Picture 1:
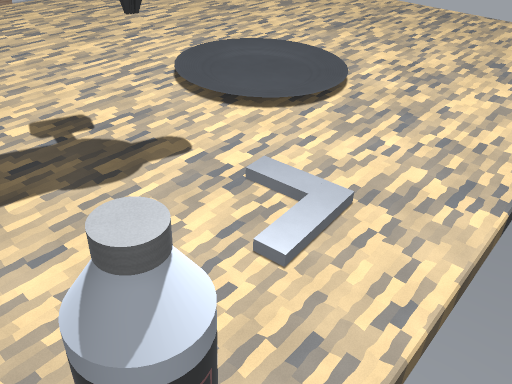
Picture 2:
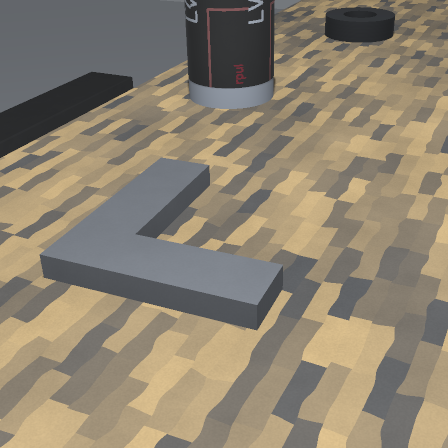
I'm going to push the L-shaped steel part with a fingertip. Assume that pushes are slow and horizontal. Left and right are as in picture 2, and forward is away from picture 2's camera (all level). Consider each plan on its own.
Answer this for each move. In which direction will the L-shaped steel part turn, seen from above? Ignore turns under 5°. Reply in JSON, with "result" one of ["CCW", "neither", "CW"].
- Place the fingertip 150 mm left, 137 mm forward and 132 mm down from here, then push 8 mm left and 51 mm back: {"result": "neither"}
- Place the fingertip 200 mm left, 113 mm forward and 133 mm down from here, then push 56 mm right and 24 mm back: {"result": "CW"}
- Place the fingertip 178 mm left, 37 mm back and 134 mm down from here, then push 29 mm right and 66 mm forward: {"result": "CCW"}
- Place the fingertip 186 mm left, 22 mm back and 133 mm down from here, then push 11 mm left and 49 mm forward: {"result": "CW"}
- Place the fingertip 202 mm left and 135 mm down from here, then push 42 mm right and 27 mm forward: {"result": "CCW"}
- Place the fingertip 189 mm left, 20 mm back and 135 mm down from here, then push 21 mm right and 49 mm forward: {"result": "neither"}
